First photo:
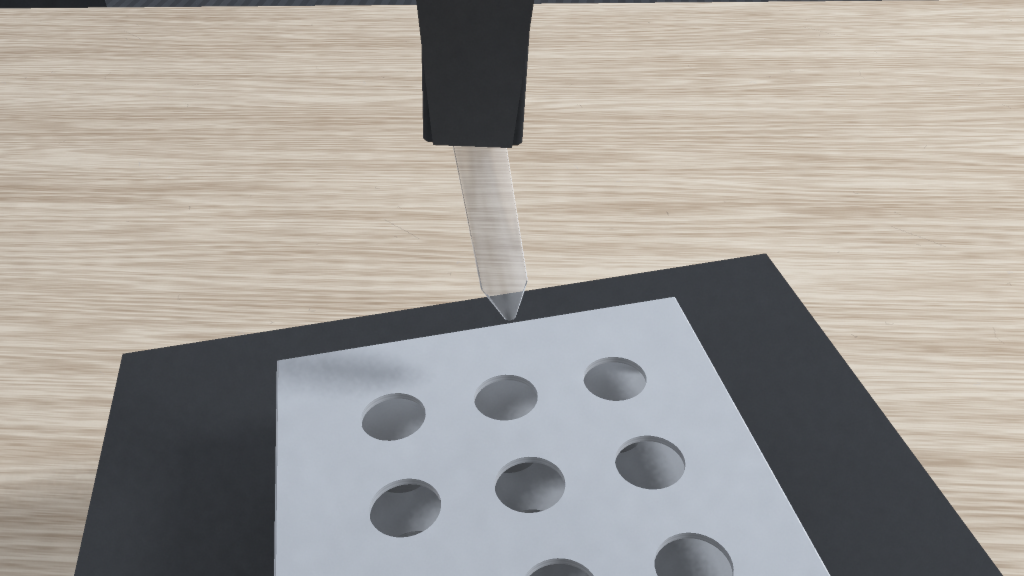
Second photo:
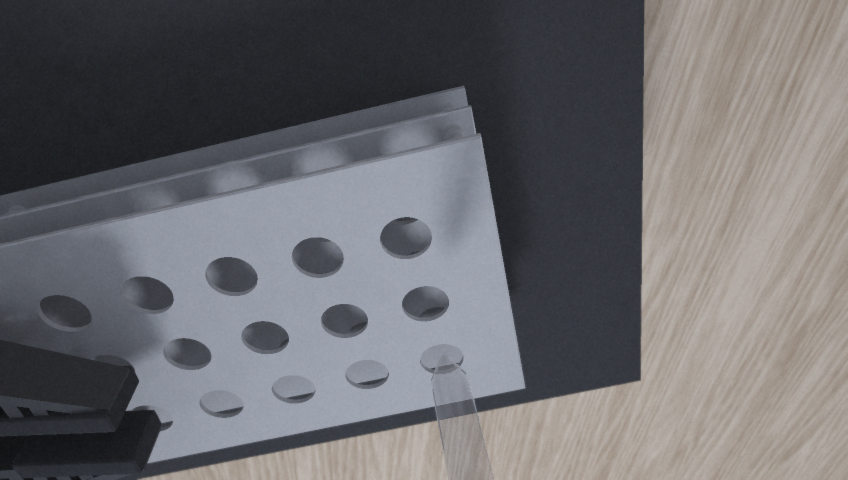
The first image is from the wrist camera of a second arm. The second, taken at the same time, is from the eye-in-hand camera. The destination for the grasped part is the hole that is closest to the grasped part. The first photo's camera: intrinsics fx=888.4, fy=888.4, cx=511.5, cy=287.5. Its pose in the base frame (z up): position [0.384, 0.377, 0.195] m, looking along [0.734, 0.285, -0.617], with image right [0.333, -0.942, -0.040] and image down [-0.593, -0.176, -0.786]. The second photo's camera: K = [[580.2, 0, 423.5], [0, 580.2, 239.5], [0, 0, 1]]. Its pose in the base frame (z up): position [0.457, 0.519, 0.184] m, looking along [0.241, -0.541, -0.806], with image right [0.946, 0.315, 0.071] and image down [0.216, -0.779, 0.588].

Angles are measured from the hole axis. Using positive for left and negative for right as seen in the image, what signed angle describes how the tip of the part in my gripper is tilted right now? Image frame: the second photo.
3°
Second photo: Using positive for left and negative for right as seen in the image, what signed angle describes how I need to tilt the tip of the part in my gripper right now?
-3°
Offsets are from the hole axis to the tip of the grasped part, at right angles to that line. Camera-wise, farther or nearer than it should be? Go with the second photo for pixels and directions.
Farther
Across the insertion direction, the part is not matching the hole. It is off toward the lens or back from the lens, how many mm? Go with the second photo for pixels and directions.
Back from the lens, 1.8 mm.
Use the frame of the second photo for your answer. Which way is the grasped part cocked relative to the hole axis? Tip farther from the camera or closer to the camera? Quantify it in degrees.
farther, 5°
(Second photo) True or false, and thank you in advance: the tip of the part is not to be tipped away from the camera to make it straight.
True
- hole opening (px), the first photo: [505, 396]
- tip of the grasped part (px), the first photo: [509, 316]
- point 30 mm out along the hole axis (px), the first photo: [498, 274]
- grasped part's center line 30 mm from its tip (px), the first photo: [484, 173]
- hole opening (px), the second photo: [425, 304]
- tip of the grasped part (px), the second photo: [444, 357]
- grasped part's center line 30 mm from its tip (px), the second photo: [467, 461]
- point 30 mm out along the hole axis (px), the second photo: [435, 396]
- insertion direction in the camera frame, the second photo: [-0.07, -0.59, 0.81]
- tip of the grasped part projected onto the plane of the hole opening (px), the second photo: [437, 307]
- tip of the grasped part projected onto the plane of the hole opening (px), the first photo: [513, 385]
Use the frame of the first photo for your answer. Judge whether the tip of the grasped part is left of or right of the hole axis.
right
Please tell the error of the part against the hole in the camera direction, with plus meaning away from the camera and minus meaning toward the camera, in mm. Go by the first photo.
+3.1 mm
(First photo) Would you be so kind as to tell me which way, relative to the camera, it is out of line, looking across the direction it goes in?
Away from the camera
